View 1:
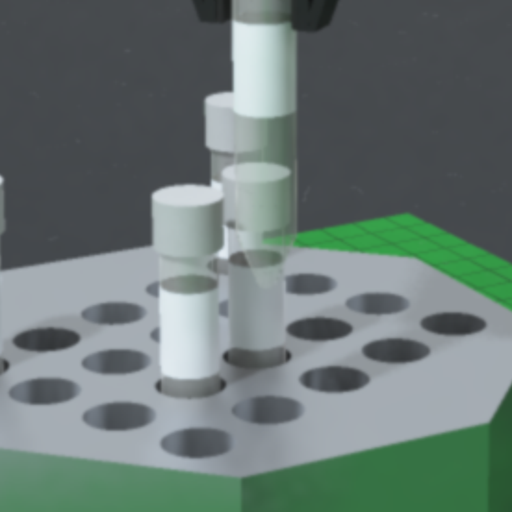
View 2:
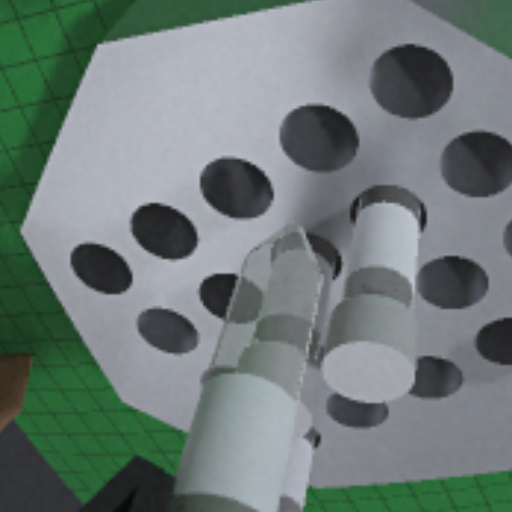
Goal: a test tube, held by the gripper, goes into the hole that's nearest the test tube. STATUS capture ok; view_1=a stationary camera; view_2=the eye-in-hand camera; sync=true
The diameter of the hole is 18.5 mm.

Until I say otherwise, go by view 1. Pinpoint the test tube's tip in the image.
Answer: (267,286)
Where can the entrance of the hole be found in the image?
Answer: (268,409)
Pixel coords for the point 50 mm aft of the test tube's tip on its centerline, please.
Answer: (264,91)
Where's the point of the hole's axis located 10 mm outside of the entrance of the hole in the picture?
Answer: (268,372)
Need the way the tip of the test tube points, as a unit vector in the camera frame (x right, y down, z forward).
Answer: [0.00, 0.97, 0.23]
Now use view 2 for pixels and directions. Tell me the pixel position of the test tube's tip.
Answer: (294,230)
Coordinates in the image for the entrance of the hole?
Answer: (318,139)
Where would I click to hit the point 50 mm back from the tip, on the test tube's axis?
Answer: (243,426)
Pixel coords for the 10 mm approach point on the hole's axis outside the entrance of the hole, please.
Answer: (311,163)
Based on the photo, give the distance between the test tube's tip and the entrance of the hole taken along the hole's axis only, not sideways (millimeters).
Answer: 32.5 mm
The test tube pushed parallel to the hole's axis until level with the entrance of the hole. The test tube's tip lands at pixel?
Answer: (318,142)
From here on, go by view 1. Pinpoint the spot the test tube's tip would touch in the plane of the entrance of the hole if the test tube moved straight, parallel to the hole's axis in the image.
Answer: (267,408)
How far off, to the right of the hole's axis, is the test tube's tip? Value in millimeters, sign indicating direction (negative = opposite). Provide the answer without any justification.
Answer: -0.2
